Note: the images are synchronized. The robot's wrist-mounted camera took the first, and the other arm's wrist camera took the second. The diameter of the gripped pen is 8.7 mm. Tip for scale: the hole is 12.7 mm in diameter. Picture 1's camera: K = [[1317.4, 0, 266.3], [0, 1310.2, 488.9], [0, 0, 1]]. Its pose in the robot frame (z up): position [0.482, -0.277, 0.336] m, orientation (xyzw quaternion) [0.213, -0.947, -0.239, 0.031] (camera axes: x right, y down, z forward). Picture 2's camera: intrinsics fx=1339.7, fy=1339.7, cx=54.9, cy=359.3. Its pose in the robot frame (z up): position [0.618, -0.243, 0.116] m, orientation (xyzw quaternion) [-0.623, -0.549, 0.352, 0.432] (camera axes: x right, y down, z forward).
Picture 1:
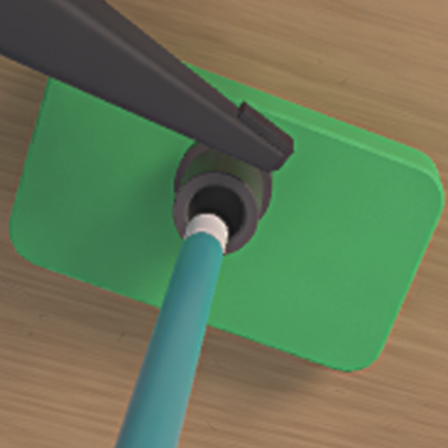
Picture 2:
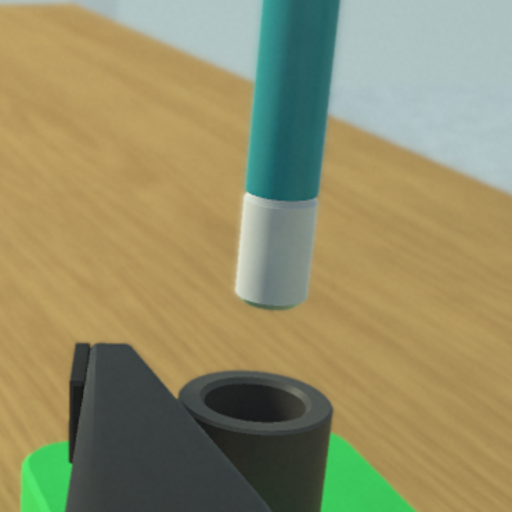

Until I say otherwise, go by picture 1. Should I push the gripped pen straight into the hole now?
Yes. It's lined up and straight, so slide it straight in.
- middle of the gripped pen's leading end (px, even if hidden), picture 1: (207, 232)
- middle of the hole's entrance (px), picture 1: (215, 214)
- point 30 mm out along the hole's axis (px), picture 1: (204, 255)
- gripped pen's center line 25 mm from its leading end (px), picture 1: (196, 269)
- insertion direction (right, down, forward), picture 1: [0.04, -0.47, 0.88]
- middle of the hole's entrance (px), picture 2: (255, 398)
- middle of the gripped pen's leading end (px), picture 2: (270, 301)
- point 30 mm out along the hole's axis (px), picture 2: (278, 165)
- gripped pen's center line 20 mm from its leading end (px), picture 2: (287, 138)
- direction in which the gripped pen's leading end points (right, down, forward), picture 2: [-0.04, 0.92, 0.38]
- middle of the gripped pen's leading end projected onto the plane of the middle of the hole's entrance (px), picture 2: (260, 400)
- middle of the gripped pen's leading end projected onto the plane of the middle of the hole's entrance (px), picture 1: (212, 215)

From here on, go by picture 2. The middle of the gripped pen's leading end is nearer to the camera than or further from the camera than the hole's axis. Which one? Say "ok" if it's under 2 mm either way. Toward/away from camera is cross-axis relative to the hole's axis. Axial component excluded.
ok
